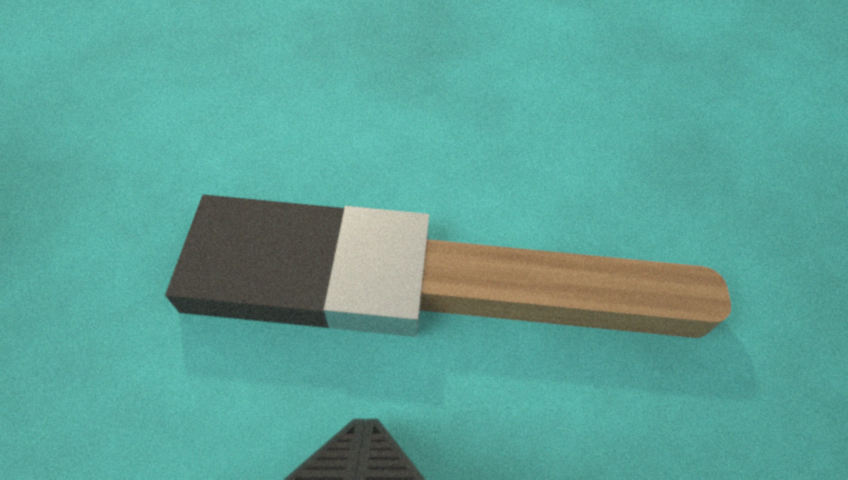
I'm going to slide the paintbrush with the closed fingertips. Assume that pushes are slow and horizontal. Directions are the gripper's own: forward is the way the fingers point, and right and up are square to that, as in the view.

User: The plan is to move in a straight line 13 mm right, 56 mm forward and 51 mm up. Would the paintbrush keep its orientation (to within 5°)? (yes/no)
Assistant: no

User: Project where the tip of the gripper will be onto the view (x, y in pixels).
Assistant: [417, 201]

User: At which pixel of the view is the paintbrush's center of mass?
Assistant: [417, 274]
